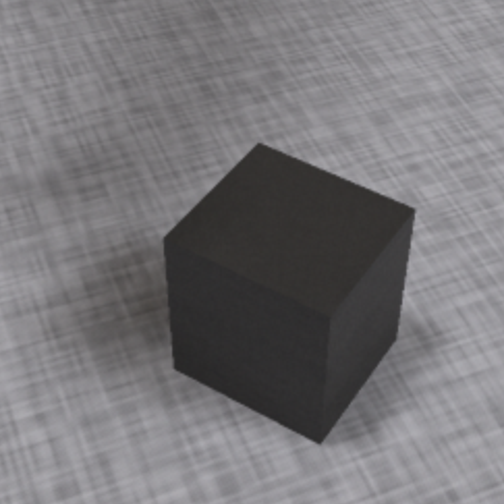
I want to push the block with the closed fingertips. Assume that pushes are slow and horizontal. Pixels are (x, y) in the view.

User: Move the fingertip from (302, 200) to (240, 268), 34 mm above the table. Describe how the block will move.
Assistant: It slides, and turns counterclockwise by about 35° (seen from above).
